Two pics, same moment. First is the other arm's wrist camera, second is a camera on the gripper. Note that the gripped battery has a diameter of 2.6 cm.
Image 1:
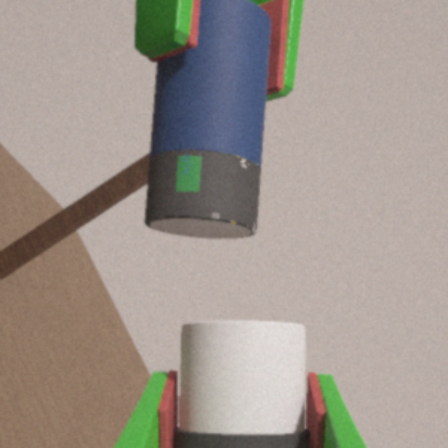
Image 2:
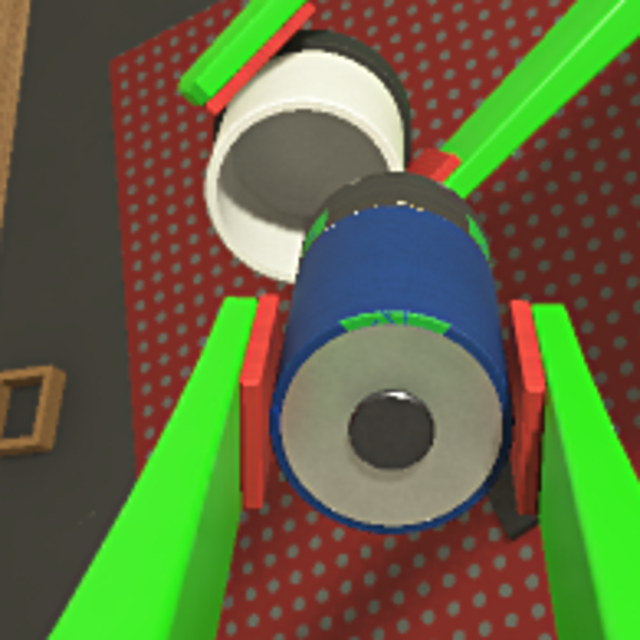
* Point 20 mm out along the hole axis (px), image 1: (244,244)
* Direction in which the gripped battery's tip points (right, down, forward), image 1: [-0.07, 1.00, -0.05]
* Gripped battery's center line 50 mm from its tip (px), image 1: (216,19)
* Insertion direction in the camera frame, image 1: [-0.02, 1.00, -0.08]
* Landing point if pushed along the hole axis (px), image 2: (394,203)
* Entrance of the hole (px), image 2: (305,194)
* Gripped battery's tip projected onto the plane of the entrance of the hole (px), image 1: (198,322)
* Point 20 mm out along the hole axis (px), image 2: (297,247)
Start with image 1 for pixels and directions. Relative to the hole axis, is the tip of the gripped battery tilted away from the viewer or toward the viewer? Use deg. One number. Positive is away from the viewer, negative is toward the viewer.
2
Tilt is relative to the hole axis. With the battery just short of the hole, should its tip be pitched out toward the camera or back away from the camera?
Out toward the camera
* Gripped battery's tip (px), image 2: (395,262)
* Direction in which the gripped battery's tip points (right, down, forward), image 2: [0.01, -0.32, 0.95]
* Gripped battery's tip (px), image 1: (200,229)
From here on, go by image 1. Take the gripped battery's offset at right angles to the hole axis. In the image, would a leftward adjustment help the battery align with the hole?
No
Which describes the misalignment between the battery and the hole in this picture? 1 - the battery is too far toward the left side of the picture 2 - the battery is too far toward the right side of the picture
1
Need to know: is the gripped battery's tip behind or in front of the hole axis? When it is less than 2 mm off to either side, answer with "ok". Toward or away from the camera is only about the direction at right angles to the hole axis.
In front
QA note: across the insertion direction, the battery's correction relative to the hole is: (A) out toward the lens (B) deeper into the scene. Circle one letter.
B
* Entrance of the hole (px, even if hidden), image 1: (243,325)
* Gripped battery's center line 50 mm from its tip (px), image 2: (391,427)
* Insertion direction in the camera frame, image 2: [0.00, -0.38, 0.92]
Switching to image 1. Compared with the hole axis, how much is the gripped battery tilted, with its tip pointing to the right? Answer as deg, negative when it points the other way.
-3
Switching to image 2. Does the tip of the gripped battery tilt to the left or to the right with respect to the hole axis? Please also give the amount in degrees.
Right, 1°
